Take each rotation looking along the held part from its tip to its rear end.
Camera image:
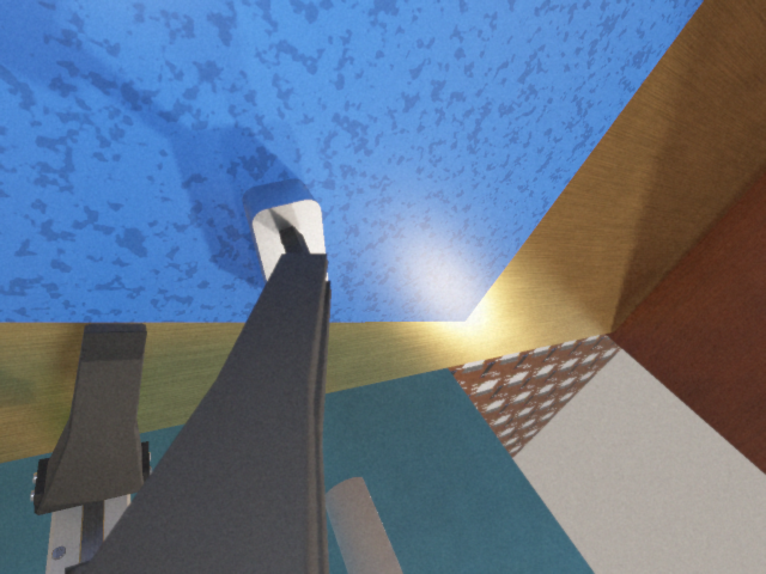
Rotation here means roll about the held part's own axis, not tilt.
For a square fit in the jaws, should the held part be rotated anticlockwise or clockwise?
anticlockwise
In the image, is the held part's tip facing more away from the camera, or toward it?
away
